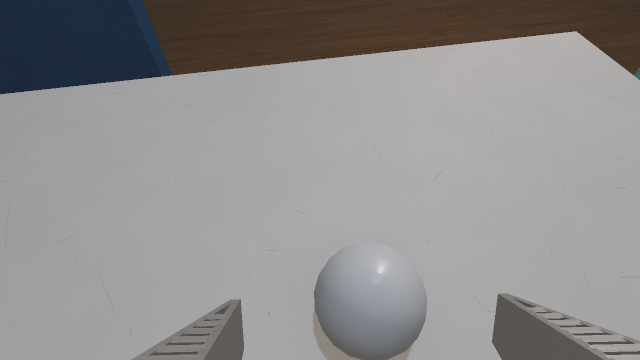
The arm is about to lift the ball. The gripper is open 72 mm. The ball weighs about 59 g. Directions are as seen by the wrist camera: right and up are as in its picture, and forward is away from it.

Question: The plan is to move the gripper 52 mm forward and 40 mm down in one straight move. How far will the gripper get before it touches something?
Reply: All the way
